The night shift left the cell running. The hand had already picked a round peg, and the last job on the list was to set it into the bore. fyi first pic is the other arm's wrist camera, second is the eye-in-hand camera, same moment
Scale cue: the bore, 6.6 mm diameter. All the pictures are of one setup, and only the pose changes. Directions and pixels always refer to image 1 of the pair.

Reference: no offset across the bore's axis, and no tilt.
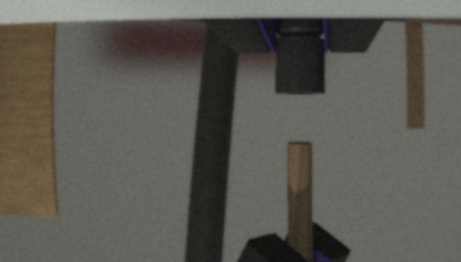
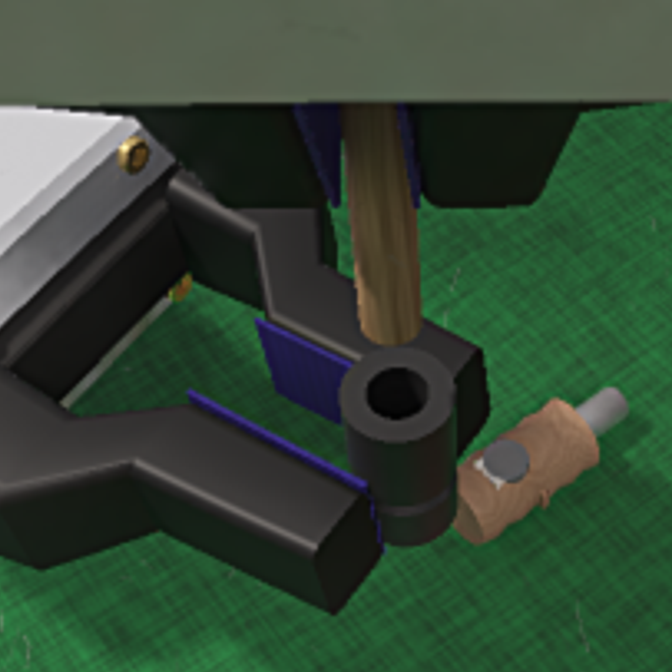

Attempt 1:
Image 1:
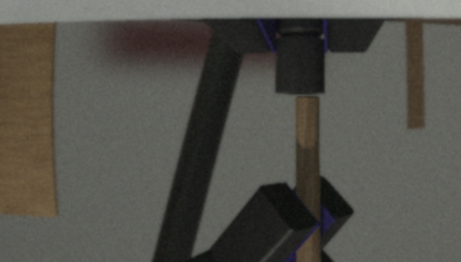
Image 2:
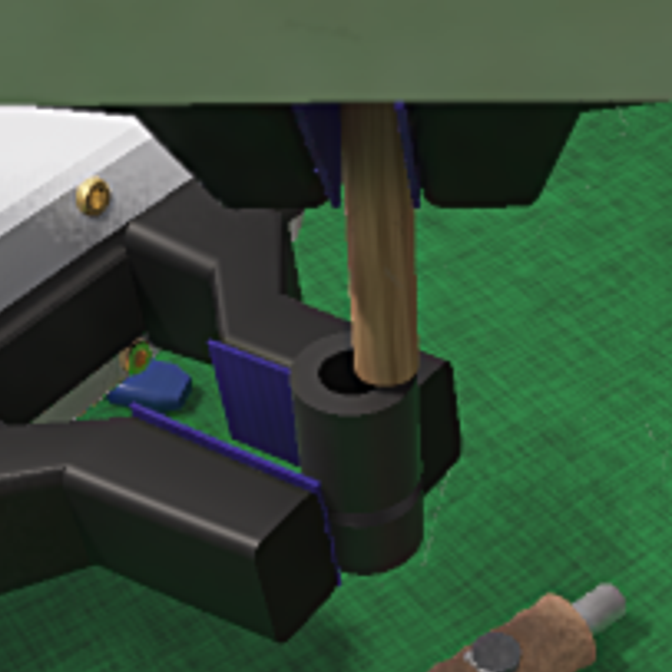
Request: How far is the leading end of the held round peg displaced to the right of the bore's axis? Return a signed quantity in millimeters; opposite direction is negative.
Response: 1.8
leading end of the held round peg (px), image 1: [307, 96]
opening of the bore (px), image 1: [300, 93]

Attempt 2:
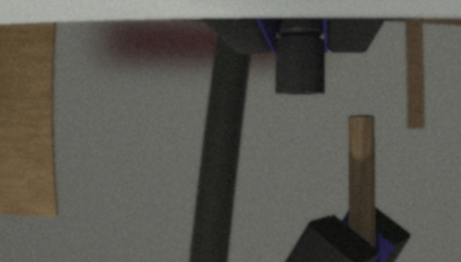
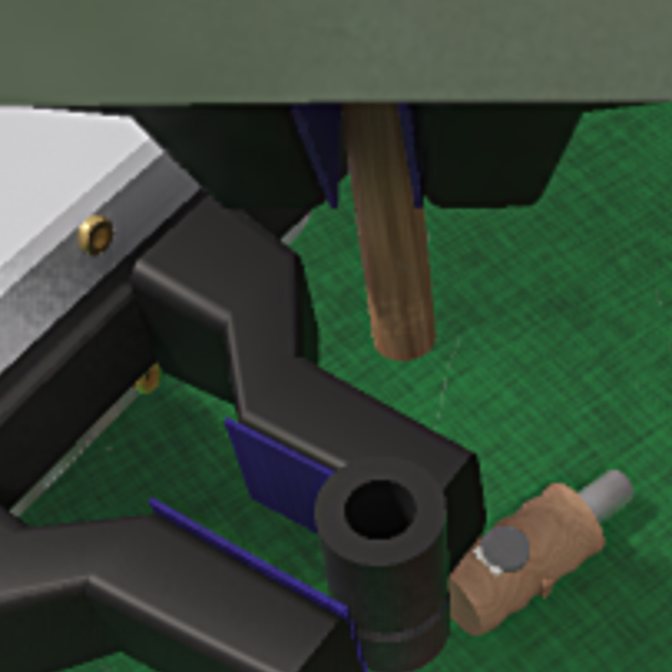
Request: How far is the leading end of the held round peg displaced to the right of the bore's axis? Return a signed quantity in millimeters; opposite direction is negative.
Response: 14.2
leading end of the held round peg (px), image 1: [361, 115]
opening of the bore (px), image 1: [300, 93]
